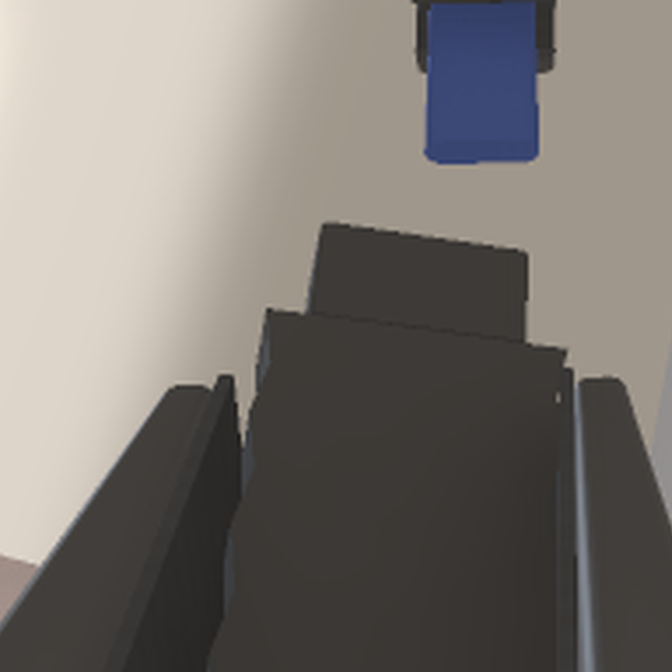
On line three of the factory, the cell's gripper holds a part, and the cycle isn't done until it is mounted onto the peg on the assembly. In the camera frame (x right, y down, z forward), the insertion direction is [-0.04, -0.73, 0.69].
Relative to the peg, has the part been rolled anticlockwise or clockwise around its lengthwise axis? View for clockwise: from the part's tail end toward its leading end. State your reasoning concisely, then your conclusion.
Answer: Across its leading end, its midline runs from (314, 254) to (517, 283)
Matched to the peg, that would run from (314, 269) to (519, 269)
So it's rolled about 13° clockwise
=> Clockwise
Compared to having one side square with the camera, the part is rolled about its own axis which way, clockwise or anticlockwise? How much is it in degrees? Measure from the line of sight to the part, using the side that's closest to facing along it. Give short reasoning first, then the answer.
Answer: Across its leading end, its midline runs from (314, 254) to (517, 283)
Square to the camera, that would run from (314, 262) to (519, 275)
So it's rolled about 7° clockwise
=> 7° clockwise
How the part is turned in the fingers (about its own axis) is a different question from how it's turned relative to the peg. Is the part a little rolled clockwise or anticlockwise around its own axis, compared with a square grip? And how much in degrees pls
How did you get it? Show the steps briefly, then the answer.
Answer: Across its leading end, its midline runs from (314, 254) to (517, 283)
Square in the fingers, that would run from (314, 271) to (519, 267)
So it's rolled about 15° clockwise
=> 15° clockwise
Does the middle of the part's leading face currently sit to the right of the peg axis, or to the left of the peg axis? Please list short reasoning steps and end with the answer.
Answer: Leading end at (417, 269), peg at (482, 152)
Gap along the axis ≈ 18.5 mm
Pushed straight on, it lands at (423, 108)
Its miss has a component of 59.3 px to the left
Scale that way ≈ 10.58 px/mm
Offset = 59.3 / 10.58 = 5.6 mm
=> Left
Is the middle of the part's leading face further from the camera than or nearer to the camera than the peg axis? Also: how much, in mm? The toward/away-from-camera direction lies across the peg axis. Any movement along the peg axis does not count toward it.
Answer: 6.0 mm nearer
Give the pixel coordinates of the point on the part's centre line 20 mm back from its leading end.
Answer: (401, 479)
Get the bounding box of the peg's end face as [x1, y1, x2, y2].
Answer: [424, 139, 538, 164]
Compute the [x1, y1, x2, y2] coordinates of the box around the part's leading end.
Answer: [307, 218, 529, 316]
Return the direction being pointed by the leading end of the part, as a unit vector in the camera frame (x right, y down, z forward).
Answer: [-0.01, -0.70, 0.71]
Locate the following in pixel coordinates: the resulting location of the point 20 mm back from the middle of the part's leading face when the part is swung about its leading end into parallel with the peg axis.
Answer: (408, 483)
